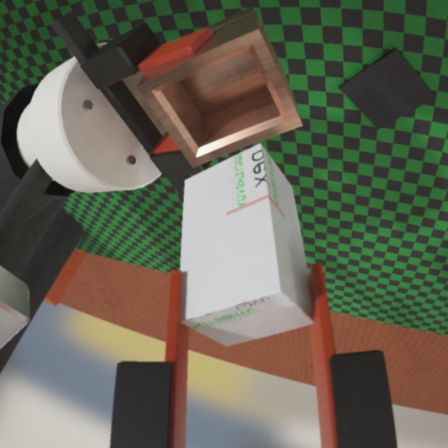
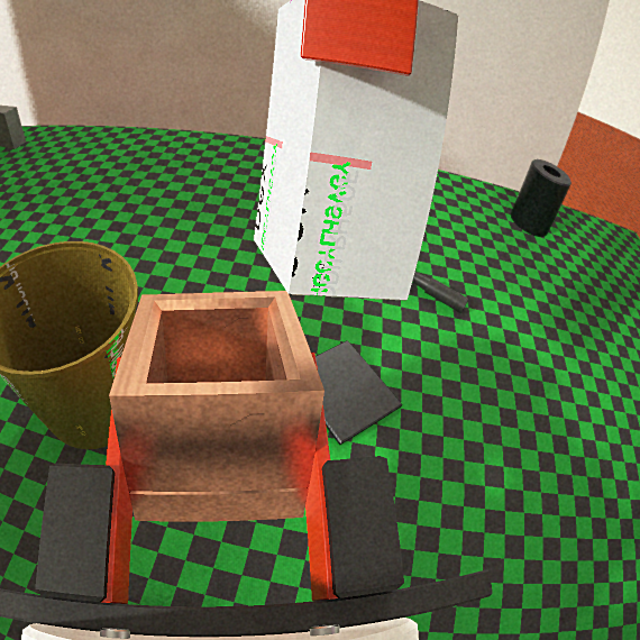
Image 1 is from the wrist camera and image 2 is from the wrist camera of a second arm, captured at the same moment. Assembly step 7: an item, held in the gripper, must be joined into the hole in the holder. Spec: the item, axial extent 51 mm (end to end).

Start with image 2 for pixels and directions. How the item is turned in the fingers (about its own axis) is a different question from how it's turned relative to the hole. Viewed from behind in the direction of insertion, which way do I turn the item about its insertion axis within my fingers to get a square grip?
Clockwise
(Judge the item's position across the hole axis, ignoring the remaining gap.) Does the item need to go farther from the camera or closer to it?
Farther from the camera, by 1.0 mm.
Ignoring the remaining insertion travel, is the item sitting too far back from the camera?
No.
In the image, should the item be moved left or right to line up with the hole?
Left
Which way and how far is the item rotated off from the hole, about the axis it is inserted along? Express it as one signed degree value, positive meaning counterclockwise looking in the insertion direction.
+6.1°
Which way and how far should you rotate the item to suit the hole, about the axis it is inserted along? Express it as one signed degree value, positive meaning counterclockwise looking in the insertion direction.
-6.1°
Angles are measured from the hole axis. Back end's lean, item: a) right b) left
a
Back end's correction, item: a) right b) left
b
